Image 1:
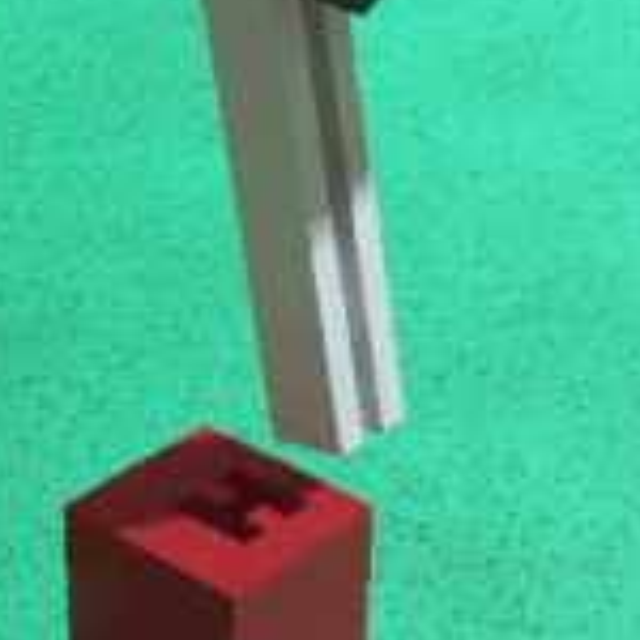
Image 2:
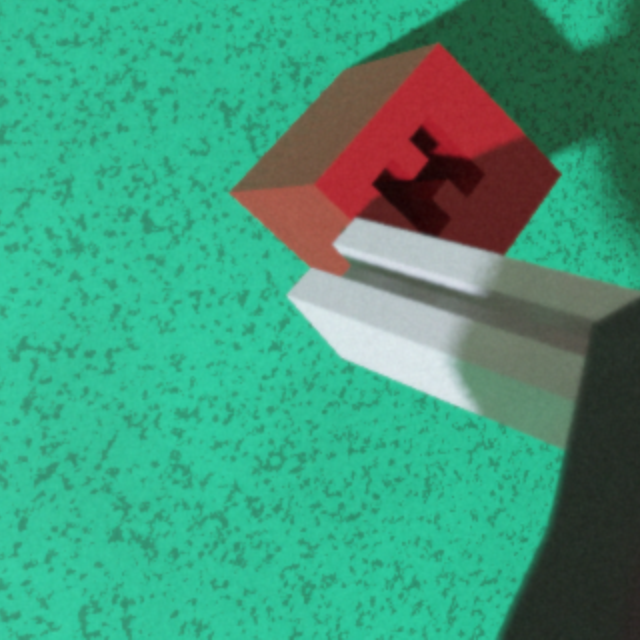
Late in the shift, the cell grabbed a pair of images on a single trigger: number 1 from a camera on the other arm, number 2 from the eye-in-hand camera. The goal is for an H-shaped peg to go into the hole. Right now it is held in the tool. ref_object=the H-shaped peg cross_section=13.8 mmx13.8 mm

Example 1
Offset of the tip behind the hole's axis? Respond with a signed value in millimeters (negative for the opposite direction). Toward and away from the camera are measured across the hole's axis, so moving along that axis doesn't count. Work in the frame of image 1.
15.6

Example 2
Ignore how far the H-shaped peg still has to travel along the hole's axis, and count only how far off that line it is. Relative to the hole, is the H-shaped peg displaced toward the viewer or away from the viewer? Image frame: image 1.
Away from the viewer

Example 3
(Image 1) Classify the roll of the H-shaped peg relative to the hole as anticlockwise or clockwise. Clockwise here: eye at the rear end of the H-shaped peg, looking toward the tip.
clockwise

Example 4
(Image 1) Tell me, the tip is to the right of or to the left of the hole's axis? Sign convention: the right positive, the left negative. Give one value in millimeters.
13.9

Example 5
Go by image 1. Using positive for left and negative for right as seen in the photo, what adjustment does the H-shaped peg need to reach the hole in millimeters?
+13.9 mm

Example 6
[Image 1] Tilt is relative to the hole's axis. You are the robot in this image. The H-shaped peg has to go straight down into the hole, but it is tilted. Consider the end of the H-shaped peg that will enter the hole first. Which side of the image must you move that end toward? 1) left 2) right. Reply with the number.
1

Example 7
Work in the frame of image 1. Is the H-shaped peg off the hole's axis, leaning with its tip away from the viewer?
no

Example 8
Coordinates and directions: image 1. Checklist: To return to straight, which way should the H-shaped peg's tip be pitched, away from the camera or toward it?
The tip should be pitched 9° away from the camera.

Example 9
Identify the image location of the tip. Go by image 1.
(339, 433)

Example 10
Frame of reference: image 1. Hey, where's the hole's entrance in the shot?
(240, 505)

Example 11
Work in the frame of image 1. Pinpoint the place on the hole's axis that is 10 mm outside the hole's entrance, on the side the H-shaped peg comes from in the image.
(241, 445)

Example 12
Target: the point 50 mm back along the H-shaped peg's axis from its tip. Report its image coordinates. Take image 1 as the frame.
(289, 103)

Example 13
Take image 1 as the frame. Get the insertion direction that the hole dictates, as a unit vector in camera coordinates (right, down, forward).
[0.00, 0.85, 0.52]

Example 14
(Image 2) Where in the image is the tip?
(345, 286)

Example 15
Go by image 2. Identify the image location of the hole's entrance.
(430, 179)

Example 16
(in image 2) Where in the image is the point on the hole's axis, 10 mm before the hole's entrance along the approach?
(460, 176)

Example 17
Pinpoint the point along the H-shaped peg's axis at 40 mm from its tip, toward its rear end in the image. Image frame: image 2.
(527, 347)

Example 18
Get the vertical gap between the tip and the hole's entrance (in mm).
2.8 mm

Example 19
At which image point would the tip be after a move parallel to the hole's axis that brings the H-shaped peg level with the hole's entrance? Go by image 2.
(338, 285)

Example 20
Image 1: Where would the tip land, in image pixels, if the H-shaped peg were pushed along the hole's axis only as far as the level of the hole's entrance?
(338, 449)

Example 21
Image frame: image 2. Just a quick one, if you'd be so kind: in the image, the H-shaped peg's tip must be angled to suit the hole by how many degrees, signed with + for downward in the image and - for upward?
+9°

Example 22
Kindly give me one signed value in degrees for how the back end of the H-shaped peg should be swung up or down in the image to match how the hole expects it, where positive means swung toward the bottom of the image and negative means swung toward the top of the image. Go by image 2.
-9°
